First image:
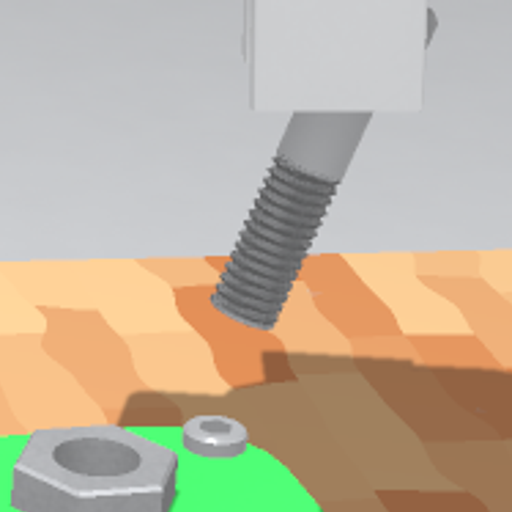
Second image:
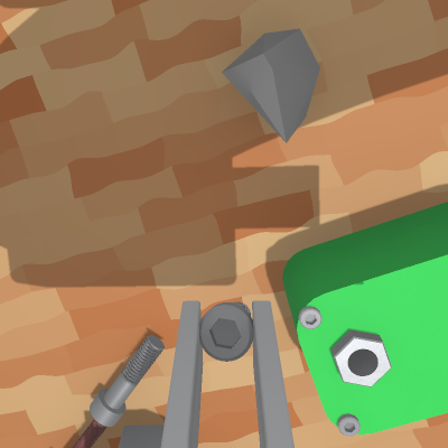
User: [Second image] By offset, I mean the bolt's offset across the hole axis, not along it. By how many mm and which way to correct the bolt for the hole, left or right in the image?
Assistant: 30.9 mm right
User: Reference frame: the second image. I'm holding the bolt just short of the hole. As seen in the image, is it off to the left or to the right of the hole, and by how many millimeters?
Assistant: To the left, 30.9 mm
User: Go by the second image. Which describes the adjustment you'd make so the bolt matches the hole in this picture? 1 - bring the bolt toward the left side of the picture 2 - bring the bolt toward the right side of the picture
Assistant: 2
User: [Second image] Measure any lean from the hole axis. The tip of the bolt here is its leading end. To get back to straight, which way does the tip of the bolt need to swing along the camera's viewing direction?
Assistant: Toward the camera
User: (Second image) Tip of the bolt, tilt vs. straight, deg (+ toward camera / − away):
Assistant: -19.4°
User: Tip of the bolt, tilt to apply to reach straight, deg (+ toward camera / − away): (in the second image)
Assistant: 19.4°
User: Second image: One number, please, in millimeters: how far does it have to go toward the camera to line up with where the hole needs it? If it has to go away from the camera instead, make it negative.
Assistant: -24.1 mm
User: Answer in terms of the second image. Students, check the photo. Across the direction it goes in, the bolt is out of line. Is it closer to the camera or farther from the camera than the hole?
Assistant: Closer
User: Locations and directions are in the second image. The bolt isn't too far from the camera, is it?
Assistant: No, it isn't.
